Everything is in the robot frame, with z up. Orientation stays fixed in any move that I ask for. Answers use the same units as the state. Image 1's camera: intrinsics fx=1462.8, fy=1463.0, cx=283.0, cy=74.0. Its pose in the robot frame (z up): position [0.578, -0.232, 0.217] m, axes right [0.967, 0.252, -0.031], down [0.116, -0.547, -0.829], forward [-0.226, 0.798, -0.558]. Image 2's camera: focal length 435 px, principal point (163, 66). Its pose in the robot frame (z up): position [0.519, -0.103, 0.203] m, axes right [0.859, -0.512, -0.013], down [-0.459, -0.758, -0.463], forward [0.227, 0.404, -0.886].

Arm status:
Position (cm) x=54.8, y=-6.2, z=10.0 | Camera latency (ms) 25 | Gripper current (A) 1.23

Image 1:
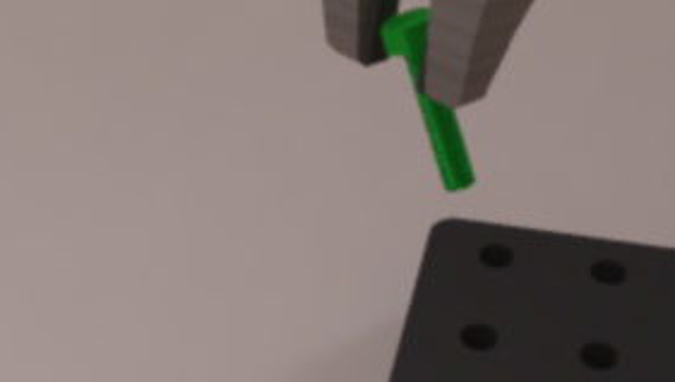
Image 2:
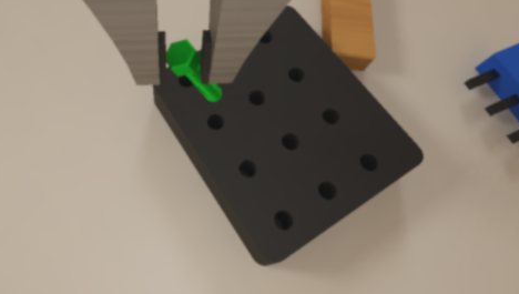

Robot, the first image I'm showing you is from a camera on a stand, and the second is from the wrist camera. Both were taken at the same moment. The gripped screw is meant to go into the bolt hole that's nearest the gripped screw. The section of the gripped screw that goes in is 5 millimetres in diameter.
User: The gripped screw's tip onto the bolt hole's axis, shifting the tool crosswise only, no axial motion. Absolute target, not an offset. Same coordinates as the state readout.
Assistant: x=55.2, y=-6.2, z=10.0
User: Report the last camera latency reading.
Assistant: 25 ms
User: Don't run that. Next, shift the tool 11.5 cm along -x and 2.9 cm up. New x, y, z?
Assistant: x=43.3, y=-6.2, z=12.9
